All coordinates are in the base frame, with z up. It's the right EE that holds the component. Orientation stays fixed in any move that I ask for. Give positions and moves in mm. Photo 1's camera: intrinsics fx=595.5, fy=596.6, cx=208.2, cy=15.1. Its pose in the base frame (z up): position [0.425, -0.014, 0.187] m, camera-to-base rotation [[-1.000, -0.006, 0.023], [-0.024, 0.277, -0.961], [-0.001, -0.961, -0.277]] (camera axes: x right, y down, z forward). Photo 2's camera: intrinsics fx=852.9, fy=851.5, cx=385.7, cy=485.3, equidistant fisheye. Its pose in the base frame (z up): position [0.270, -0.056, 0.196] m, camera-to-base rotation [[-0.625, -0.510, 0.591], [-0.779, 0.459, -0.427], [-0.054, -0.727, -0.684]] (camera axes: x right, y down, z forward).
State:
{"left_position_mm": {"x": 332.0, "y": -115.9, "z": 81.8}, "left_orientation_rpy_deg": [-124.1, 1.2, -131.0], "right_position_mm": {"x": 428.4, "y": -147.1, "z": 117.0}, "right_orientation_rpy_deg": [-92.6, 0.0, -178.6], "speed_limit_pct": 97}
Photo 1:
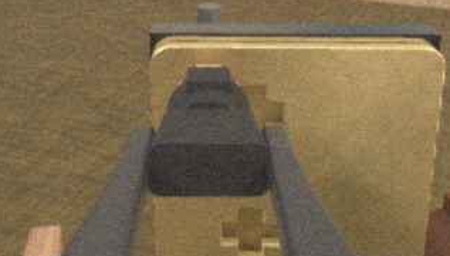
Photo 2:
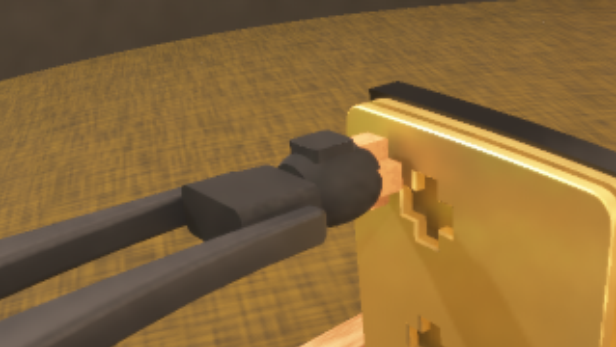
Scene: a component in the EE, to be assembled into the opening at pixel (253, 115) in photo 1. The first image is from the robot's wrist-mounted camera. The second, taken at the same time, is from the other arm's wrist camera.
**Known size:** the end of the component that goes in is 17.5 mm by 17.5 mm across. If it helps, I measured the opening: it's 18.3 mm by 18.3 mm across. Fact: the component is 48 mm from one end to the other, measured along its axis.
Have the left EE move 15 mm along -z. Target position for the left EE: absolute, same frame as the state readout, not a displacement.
{"x": 332.0, "y": -115.9, "z": 66.8}
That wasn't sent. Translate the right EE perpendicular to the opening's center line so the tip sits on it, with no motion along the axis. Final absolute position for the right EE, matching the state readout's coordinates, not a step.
{"x": 415.0, "y": -147.1, "z": 108.4}
